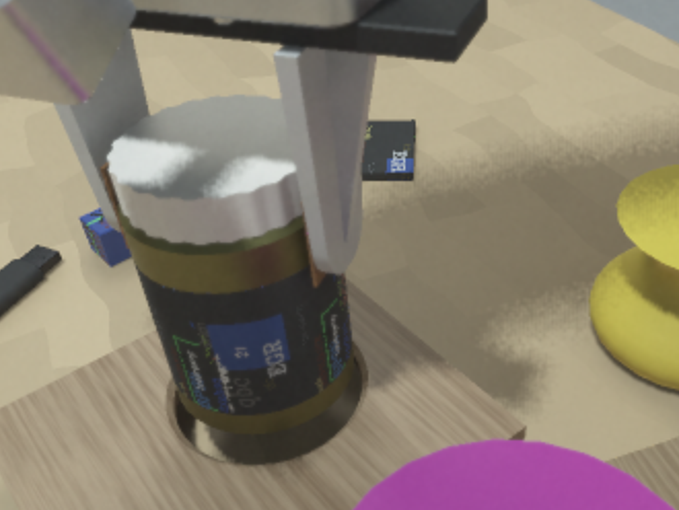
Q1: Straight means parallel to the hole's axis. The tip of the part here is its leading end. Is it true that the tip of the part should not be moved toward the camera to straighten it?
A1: Yes
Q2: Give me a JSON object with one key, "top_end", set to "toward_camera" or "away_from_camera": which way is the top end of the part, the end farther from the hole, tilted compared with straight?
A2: {"top_end": "away_from_camera"}
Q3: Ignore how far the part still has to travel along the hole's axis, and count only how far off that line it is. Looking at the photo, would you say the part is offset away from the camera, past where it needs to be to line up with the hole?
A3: Yes
